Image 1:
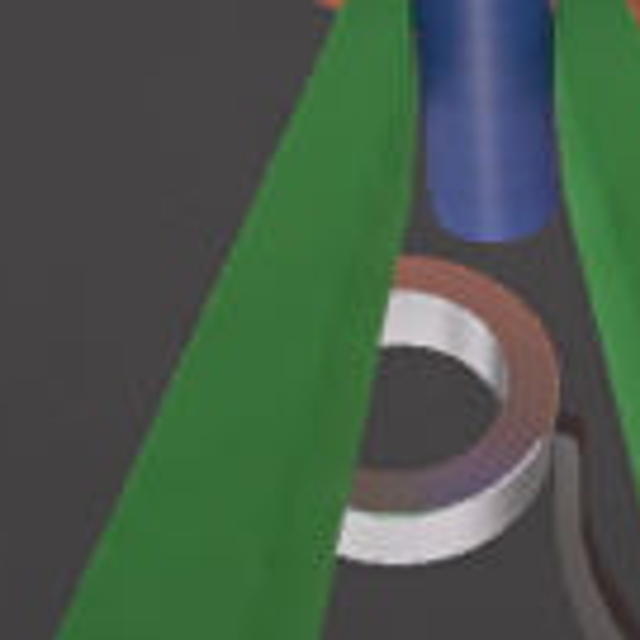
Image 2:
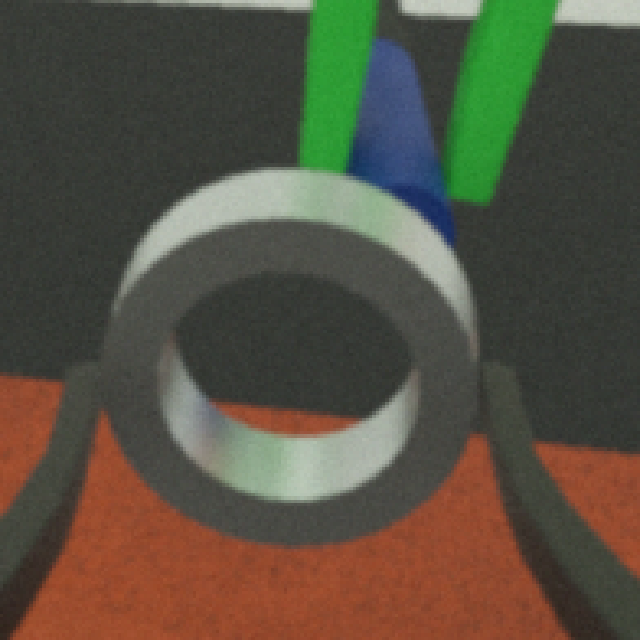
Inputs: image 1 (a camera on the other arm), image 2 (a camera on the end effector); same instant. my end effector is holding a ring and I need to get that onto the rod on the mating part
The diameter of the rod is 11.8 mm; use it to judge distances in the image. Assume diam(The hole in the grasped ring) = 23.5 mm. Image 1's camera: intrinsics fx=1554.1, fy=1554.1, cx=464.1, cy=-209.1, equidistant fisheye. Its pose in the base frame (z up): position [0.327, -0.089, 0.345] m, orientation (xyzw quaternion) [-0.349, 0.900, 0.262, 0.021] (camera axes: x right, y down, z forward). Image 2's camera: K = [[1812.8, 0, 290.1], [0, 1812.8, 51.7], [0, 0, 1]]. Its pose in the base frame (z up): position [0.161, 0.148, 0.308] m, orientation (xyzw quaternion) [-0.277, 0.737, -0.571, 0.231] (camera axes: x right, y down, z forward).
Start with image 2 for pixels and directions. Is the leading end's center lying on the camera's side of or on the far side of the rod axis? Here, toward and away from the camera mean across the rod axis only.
camera's side
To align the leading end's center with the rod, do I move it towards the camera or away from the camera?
away
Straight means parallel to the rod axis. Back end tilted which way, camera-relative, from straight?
Away from the camera.
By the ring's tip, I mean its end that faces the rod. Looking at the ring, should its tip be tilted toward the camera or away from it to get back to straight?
away
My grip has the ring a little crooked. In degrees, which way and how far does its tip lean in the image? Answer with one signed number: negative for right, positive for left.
-4.8°
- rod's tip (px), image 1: [494, 198]
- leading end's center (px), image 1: [395, 378]
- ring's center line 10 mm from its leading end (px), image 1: [399, 427]
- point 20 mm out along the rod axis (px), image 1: [503, 340]
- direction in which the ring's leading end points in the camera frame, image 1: [0.00, -0.82, -0.57]
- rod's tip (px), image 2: [401, 234]
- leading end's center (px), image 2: [296, 331]
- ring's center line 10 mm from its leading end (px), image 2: [288, 386]
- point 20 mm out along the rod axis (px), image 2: [413, 305]
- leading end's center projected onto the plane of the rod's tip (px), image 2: [295, 231]
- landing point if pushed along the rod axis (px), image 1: [371, 189]
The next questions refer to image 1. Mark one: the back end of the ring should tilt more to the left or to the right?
right
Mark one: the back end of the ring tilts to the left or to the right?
left
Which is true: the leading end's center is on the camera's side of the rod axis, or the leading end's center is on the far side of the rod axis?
far side
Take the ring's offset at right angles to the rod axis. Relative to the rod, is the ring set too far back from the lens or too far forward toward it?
Too far back from the lens, 3 mm.
